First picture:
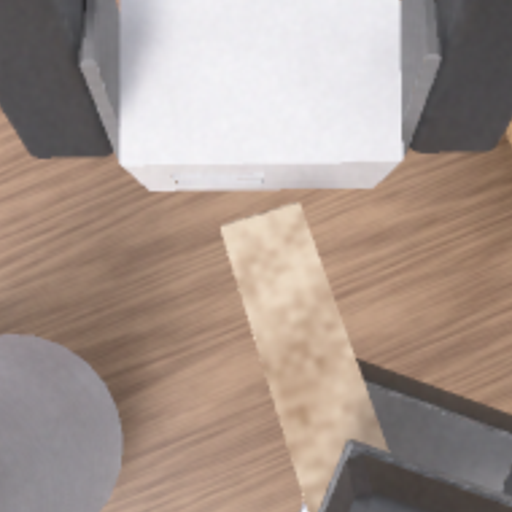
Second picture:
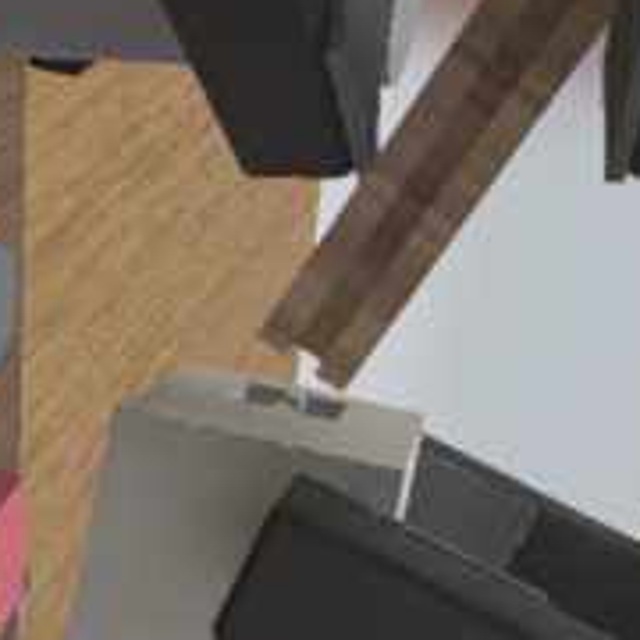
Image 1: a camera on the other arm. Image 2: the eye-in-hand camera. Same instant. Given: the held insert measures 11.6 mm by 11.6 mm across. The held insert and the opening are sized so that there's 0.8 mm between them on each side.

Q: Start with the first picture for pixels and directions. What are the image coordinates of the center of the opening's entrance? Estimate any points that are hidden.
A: [218, 179]
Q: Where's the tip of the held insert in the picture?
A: [262, 229]
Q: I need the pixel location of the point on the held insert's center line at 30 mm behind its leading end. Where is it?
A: [327, 424]
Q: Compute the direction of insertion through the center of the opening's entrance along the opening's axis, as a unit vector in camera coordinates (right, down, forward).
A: [-0.01, -1.00, 0.05]
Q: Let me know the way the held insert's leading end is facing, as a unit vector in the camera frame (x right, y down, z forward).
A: [-0.27, -0.86, 0.43]
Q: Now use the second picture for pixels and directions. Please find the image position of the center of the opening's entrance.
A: [289, 400]
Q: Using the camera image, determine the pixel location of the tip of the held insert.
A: [309, 348]
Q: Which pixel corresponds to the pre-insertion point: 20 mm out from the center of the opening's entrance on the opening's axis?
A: [324, 239]
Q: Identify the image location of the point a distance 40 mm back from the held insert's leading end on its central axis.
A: [505, 65]
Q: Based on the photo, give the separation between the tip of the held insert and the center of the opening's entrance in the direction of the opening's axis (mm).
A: 8 mm
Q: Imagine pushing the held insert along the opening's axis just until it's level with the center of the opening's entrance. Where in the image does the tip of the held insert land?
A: [295, 411]
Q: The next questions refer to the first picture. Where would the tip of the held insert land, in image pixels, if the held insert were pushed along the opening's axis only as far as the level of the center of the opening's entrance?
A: [261, 177]
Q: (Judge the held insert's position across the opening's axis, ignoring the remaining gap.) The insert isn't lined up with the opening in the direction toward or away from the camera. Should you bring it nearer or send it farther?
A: Farther
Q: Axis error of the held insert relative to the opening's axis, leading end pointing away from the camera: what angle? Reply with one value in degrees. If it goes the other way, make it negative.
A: 23.7
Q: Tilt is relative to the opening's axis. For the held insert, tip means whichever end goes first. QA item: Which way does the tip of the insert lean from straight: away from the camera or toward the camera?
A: The tip leans 23.7° away from the camera.
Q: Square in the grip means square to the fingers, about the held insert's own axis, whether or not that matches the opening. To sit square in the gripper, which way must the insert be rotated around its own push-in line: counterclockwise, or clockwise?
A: It must be rotated counterclockwise, by 6.3 degrees.
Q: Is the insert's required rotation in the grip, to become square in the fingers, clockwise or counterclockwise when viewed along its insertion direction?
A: Counterclockwise
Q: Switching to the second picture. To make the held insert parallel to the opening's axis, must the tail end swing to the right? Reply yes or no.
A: no
